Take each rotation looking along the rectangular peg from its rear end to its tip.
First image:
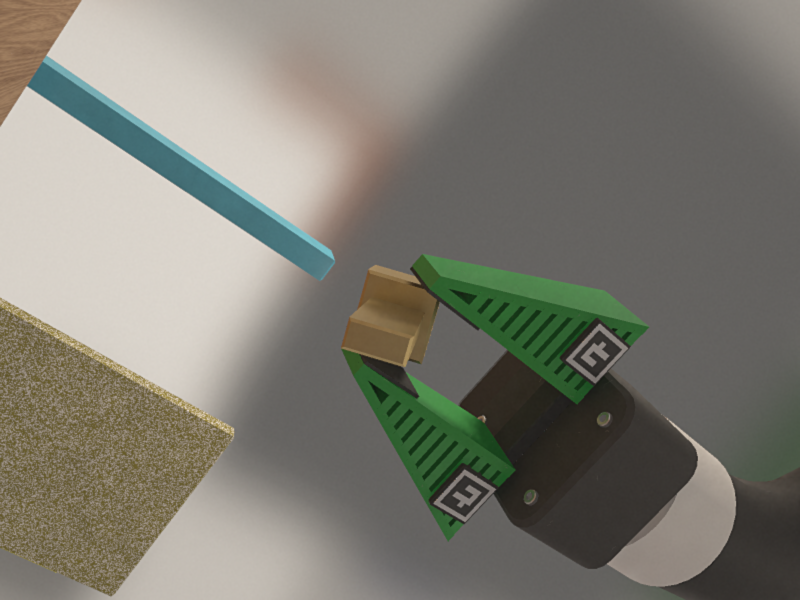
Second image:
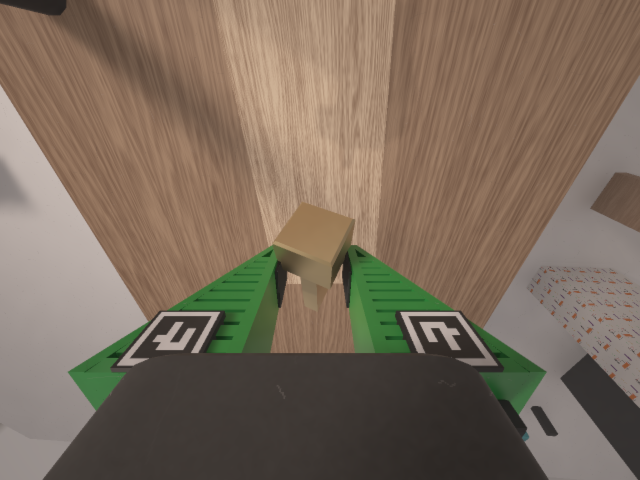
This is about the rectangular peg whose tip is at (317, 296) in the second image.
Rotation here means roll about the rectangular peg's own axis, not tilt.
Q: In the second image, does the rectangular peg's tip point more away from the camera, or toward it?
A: away
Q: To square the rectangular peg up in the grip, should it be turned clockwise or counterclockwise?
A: counterclockwise
